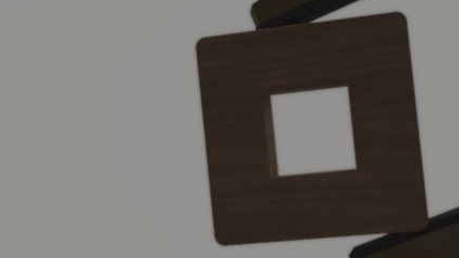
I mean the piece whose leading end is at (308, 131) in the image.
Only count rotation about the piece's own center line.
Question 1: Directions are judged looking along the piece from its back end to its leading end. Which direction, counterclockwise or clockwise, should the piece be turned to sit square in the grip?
Clockwise

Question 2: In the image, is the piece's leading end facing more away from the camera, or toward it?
Toward

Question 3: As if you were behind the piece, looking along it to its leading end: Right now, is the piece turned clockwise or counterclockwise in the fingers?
Counterclockwise

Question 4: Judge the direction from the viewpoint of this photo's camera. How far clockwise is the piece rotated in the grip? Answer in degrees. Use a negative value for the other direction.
17
